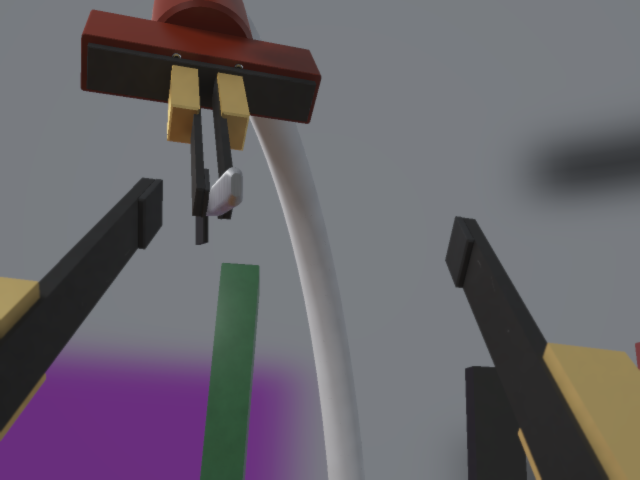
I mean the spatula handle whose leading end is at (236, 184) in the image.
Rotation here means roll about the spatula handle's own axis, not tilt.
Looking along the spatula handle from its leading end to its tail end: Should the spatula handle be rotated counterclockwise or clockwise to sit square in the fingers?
Clockwise
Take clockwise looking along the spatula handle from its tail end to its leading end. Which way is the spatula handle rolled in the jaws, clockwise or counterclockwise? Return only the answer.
Clockwise
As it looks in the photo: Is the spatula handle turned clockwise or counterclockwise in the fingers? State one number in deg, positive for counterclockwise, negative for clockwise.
5
